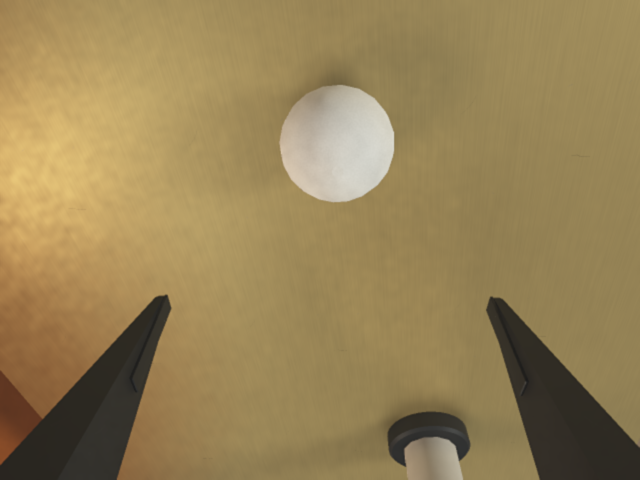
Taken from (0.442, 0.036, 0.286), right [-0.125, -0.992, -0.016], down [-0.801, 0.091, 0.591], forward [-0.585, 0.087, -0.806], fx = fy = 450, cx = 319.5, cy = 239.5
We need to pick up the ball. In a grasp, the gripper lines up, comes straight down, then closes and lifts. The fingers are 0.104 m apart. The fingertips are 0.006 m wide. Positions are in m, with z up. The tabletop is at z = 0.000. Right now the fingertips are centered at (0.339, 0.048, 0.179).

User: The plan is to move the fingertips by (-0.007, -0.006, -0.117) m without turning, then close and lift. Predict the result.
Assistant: It slips out of the fingers as they lift.

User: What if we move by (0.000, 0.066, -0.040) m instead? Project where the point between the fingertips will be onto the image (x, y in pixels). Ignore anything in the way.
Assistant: (169, 246)

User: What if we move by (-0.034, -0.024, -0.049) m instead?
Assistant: (389, 276)

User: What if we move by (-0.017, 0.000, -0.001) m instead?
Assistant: (334, 334)

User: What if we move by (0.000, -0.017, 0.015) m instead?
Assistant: (385, 333)

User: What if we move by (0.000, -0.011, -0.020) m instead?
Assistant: (356, 261)

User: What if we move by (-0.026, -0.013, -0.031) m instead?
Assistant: (365, 292)

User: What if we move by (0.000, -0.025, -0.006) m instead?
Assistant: (402, 284)
